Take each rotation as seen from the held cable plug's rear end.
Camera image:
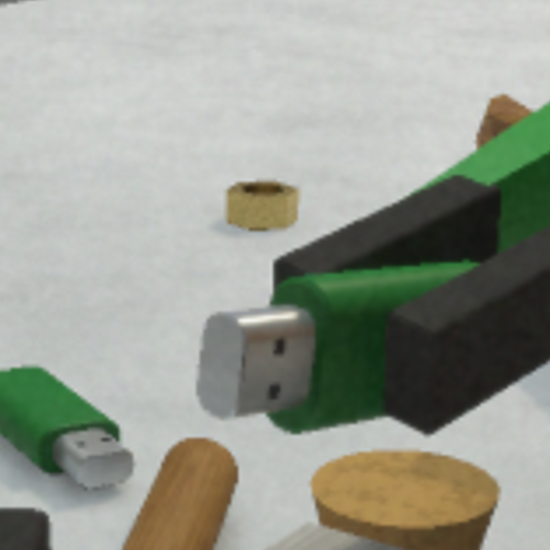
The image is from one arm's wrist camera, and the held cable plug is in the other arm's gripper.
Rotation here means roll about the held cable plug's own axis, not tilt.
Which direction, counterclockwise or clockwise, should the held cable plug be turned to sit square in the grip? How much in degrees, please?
7° counterclockwise
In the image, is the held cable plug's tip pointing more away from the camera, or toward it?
Toward
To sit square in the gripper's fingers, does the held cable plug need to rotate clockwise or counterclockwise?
Counterclockwise
